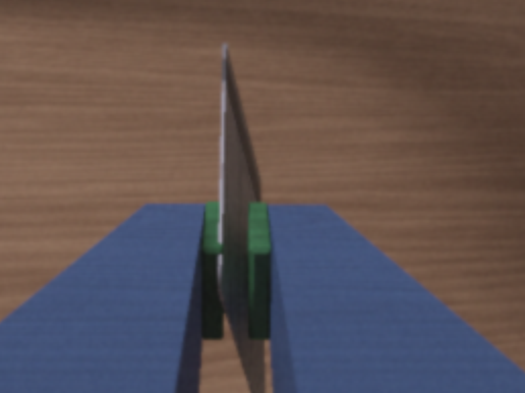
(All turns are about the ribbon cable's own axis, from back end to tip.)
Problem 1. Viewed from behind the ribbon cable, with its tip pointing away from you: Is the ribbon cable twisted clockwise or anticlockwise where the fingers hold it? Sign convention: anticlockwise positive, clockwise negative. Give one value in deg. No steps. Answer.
13
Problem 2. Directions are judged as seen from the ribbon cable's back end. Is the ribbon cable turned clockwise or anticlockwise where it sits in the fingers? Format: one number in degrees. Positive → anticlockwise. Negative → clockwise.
13
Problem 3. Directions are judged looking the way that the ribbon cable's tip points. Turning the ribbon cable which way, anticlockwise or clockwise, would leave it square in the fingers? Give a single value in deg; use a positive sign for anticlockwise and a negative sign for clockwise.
-13
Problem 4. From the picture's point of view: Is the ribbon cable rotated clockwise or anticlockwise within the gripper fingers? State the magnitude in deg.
13 degrees anticlockwise
